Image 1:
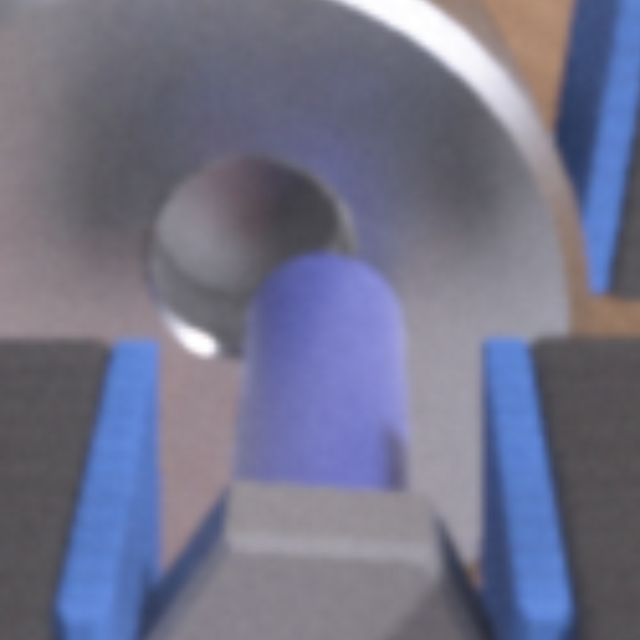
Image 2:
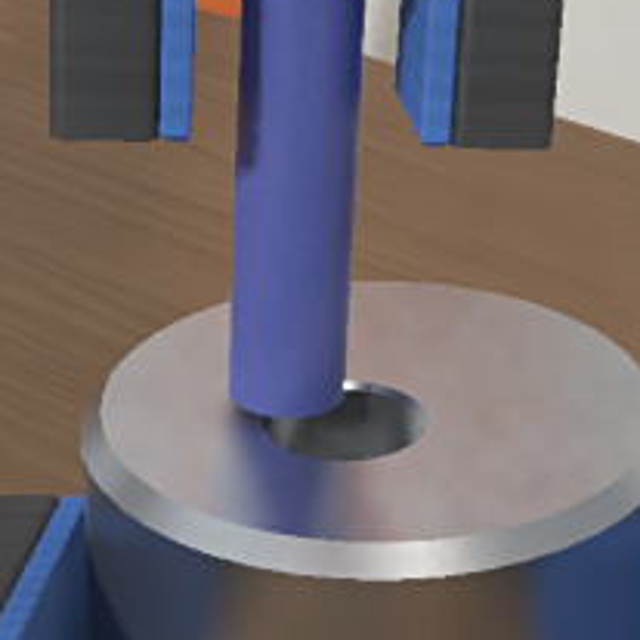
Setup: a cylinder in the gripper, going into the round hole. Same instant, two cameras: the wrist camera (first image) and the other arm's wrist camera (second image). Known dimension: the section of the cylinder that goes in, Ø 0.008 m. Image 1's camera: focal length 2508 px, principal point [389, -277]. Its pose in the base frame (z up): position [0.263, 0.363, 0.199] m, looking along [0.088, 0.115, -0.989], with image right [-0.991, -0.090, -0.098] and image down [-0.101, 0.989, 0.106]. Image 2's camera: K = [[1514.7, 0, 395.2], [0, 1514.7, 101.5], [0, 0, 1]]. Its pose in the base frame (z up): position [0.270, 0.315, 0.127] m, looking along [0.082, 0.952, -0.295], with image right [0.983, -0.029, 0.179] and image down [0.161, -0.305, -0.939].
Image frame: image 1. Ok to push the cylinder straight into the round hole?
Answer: No. Swing the cylinder's rear end 3 degrees right, pivoting on its tip. Move the cylinder 3.4 mm left and 4.0 mm closer to the camera. Then push it straight in.
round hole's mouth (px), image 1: [250, 257]
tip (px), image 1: [324, 328]
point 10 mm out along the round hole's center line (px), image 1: [254, 333]
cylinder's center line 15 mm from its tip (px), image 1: [321, 464]
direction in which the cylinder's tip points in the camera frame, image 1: [-0.02, -0.17, 0.99]
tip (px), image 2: [286, 391]
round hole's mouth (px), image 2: [345, 419]
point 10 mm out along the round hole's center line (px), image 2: [345, 280]
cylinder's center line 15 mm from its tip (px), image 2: [295, 182]
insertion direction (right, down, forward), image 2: [-0.01, 0.96, 0.28]
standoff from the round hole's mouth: 0.4 mm
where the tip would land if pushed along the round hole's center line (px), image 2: [286, 396]
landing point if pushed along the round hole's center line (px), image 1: [324, 326]
